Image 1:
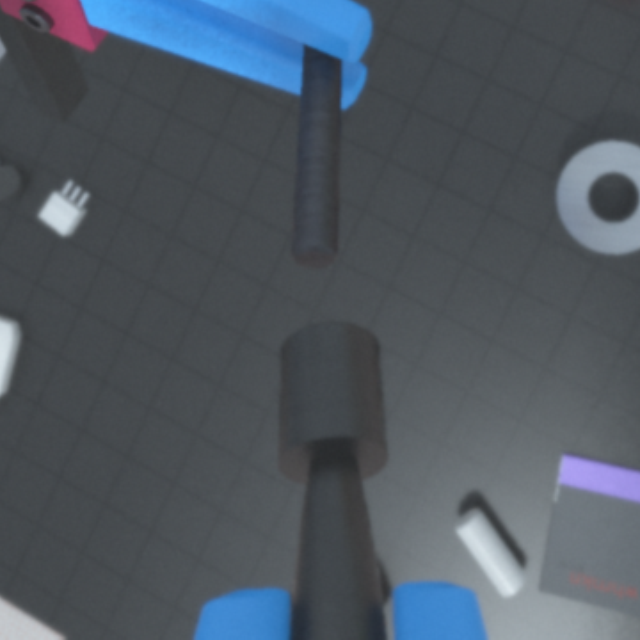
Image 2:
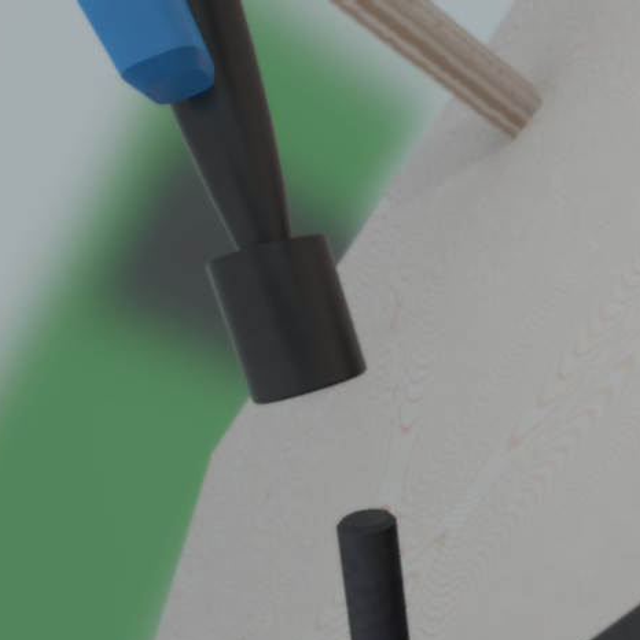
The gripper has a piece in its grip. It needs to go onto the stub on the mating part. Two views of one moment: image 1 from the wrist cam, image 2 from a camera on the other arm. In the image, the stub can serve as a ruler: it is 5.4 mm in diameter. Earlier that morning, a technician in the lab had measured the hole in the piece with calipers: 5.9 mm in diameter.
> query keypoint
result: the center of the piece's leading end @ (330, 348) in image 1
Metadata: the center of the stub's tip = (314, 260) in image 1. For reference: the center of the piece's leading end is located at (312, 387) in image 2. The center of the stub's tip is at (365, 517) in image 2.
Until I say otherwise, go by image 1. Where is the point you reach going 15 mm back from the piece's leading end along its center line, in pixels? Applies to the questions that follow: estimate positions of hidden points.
(334, 490)
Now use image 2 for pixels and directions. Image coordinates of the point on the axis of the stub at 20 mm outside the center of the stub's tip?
(339, 294)
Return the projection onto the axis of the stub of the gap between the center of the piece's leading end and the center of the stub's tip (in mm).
11.9
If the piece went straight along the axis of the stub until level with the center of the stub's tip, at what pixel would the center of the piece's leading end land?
(328, 513)
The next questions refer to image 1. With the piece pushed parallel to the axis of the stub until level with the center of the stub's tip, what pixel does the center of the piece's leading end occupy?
(333, 246)
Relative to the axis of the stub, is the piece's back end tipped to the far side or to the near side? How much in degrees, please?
10.7° to the near side
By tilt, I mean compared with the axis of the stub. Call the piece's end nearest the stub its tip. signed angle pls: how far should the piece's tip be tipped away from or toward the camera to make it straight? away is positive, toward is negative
-10.7°
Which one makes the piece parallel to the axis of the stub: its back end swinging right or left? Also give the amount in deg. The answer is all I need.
2.6° left
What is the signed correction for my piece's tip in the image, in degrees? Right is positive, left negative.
2.6°
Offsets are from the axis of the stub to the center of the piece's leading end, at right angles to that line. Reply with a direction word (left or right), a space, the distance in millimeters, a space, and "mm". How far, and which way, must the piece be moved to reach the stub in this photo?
left 2.1 mm
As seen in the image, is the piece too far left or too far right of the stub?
Too far right
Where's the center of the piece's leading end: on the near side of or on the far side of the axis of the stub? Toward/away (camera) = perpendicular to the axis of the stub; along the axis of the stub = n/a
near side
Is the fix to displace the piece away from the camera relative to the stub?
Yes
